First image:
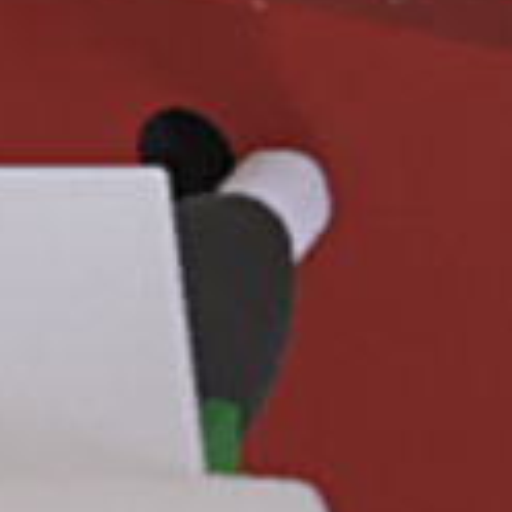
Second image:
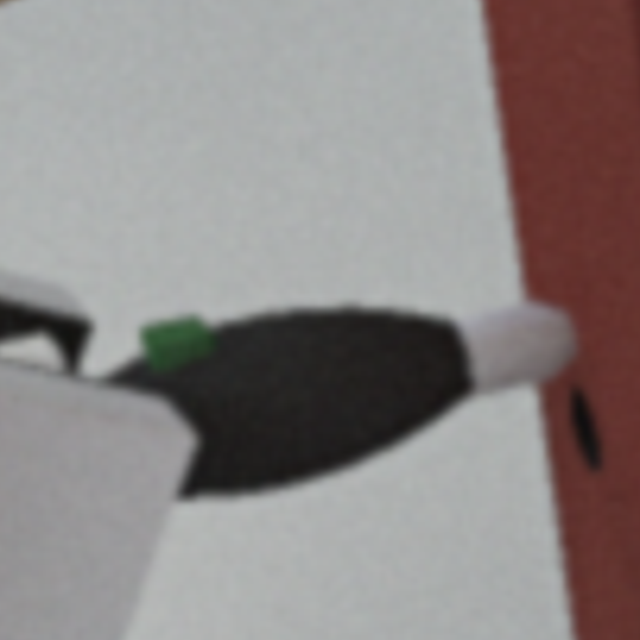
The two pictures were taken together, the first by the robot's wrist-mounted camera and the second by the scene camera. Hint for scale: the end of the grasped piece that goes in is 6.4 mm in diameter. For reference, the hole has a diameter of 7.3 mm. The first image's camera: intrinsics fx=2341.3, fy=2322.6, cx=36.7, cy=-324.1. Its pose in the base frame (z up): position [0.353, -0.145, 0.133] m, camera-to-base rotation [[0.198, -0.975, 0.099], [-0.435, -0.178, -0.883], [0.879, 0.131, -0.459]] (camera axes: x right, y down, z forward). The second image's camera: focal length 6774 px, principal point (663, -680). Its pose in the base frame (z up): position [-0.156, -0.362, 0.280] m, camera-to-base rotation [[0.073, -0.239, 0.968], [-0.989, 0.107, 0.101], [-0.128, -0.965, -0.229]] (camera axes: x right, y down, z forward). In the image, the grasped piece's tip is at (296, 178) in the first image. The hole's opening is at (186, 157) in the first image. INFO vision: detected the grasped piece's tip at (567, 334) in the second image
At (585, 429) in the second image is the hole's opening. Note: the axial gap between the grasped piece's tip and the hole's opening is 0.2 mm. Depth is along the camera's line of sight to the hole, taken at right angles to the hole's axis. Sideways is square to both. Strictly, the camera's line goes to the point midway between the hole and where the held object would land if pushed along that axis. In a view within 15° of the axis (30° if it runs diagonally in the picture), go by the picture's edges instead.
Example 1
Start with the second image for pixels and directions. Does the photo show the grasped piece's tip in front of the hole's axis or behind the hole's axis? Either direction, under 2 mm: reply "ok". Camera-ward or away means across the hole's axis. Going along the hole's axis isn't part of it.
in front

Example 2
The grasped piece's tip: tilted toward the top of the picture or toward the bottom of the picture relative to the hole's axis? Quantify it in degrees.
down, 2°

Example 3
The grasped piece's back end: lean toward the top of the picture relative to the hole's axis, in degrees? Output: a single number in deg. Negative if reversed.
2

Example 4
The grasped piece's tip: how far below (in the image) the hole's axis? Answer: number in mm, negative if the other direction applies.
-8
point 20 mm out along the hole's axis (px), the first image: (43, 298)
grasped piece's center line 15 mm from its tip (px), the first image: (206, 286)
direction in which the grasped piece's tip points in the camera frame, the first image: [0.45, -0.24, 0.86]
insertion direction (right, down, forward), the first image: [0.48, -0.25, 0.84]
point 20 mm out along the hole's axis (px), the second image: (345, 493)
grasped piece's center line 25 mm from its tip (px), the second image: (263, 403)
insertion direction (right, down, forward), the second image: [0.93, -0.20, 0.31]
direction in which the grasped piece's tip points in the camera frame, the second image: [0.94, -0.17, 0.31]
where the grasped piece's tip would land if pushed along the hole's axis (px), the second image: (569, 334)
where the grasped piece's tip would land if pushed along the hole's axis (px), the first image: (297, 177)
